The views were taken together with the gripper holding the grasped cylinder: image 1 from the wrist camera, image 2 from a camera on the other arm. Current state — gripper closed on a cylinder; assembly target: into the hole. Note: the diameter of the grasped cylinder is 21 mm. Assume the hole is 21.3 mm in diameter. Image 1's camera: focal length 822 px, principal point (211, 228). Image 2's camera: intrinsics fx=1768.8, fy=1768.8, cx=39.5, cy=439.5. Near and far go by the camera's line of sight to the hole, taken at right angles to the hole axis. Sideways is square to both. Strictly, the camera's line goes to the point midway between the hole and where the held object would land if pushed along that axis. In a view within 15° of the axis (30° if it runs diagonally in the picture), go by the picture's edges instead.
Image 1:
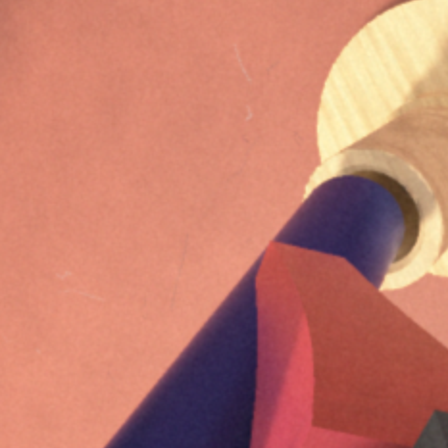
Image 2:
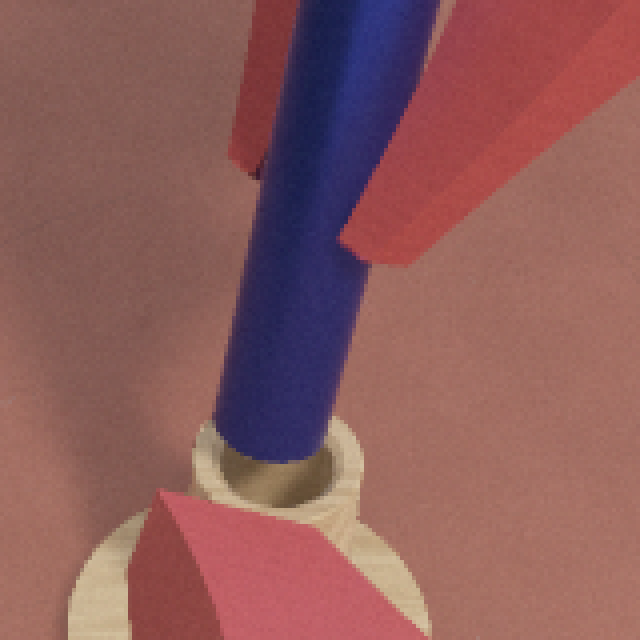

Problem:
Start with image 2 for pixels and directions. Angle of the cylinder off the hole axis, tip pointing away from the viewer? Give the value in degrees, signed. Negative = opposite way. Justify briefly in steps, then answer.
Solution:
If it were straight, the cylinder would be seen about 42° from end-on
It's seen about 51° from end-on
Its rear end leans 51 - 42 = 9° away from the viewer, so its tip points toward the viewer
Final answer: -9
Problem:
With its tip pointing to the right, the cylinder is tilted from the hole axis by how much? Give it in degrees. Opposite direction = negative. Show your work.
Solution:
Tip at (267, 431)
50 mm back along its center line: (321, 201)
If it were straight, that would be at (283, 224)
The difference has a component of 36.3 px to the right
At about 6.17 px/mm, that's 36.3 / 6.17 = 5.9 mm
Its rear end leans asin(5.9 / 50) = 7° that way, so its tip points to the left
Final answer: -7
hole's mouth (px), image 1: (368, 221)
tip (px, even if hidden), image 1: (353, 221)
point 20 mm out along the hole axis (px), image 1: (325, 254)
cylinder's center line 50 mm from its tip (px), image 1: (273, 347)
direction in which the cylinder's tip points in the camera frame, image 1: [0.39, -0.39, 0.83]
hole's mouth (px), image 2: (277, 457)
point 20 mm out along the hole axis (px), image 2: (283, 383)
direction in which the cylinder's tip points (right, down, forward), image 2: [-0.10, 0.76, 0.65]
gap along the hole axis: 6.4 mm
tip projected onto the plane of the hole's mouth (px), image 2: (266, 454)
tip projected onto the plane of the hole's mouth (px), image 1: (366, 211)
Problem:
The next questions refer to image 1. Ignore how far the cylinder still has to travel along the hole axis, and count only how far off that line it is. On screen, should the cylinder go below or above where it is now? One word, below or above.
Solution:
below
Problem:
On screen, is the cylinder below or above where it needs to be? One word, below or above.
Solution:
above
